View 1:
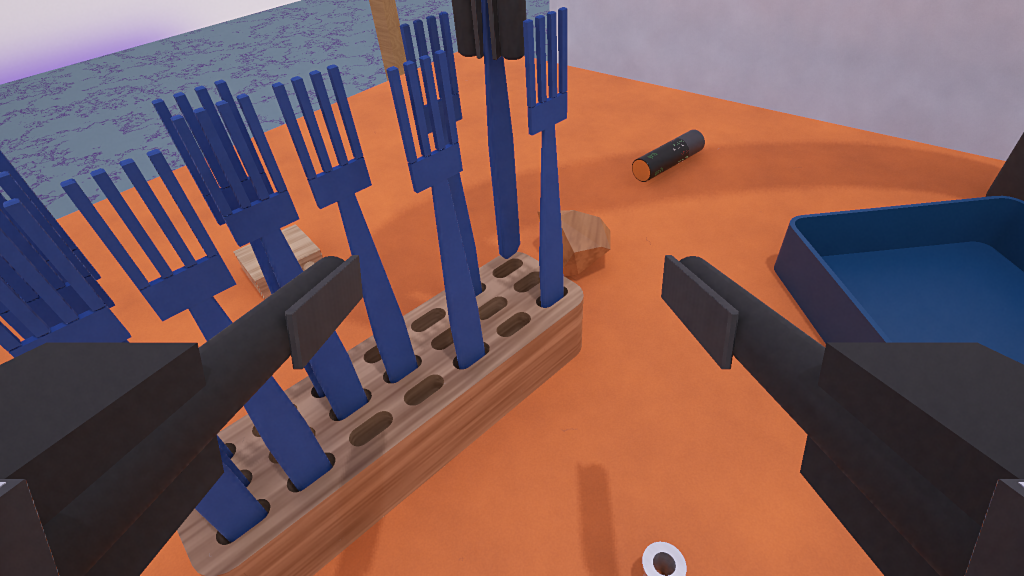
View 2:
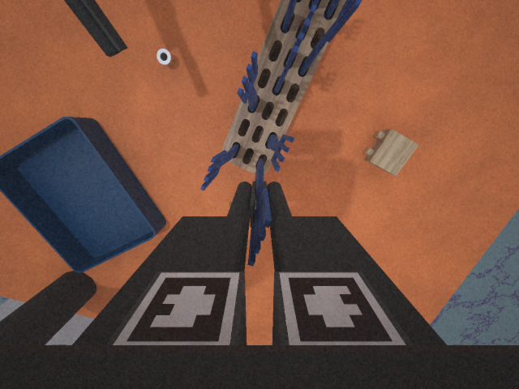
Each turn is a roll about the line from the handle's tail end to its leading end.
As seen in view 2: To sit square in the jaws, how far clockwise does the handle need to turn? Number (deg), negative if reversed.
-20
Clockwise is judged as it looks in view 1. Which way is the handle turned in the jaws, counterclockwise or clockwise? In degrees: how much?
20° clockwise
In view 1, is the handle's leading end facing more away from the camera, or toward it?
away
